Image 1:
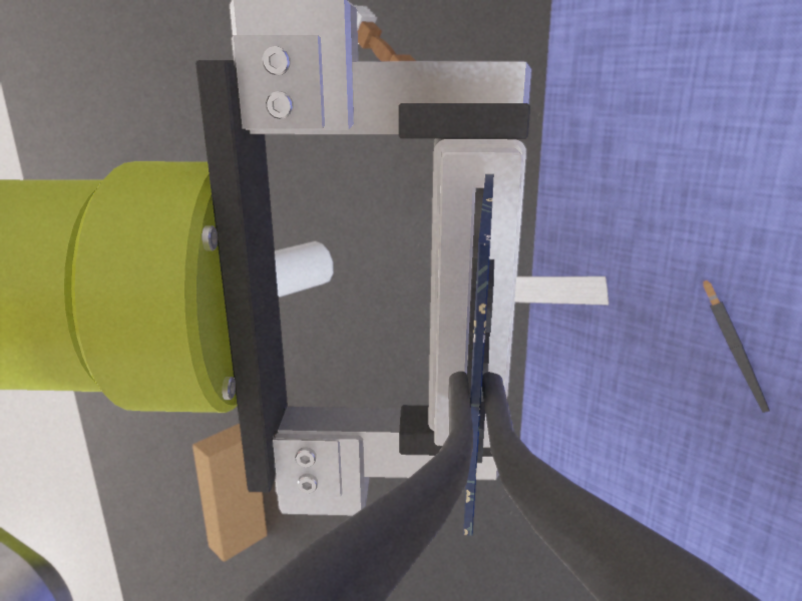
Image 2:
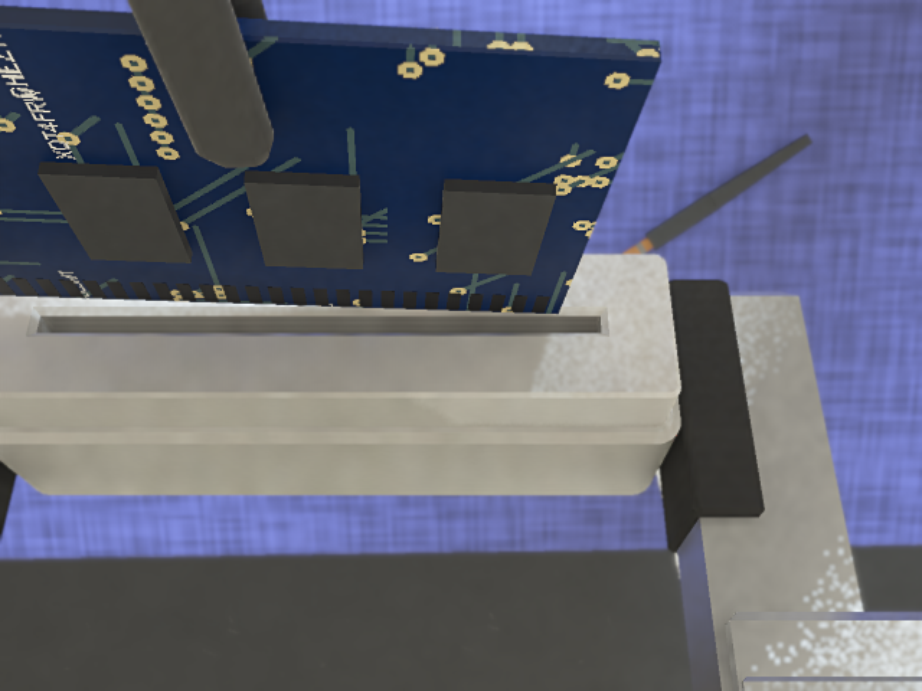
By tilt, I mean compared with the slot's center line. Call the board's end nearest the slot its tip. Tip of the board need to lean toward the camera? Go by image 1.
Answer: No

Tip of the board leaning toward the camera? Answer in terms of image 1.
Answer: Yes

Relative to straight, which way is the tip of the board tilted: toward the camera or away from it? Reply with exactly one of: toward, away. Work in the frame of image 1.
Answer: toward

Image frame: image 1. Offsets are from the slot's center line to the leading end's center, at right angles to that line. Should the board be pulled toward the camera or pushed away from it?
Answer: pushed

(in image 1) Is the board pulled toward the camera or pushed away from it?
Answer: pulled

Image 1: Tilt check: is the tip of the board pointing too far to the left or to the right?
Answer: right

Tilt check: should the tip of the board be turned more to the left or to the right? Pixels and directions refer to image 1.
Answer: left

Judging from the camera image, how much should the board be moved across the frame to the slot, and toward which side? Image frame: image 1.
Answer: 2.0 mm toward the left

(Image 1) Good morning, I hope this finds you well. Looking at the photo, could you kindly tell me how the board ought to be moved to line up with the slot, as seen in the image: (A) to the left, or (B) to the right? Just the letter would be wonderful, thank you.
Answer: A
